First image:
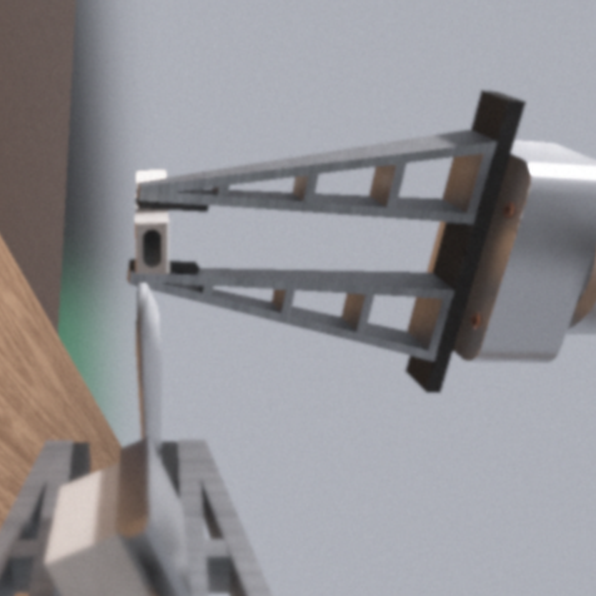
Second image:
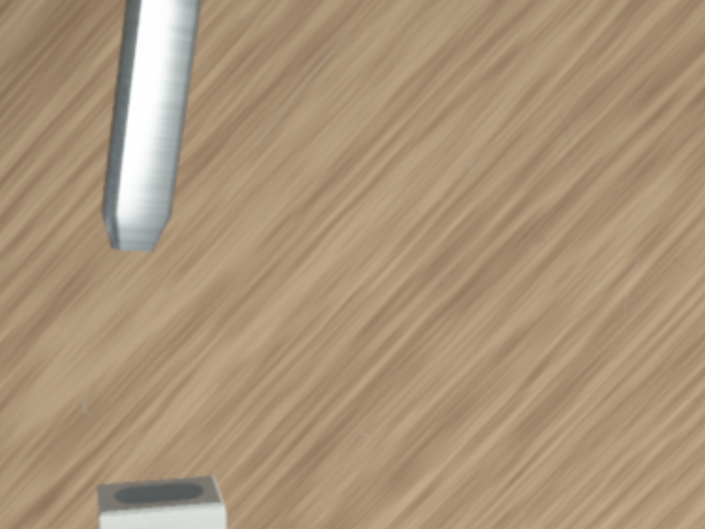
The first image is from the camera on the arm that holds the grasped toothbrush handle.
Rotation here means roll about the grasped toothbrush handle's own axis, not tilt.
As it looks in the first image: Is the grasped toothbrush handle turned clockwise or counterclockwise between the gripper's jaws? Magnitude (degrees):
Counterclockwise, 24°
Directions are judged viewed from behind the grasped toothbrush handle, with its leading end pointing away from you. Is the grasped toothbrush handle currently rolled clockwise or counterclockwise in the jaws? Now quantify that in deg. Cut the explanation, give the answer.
Counterclockwise, 24°
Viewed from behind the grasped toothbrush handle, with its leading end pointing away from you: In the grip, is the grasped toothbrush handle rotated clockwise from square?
No
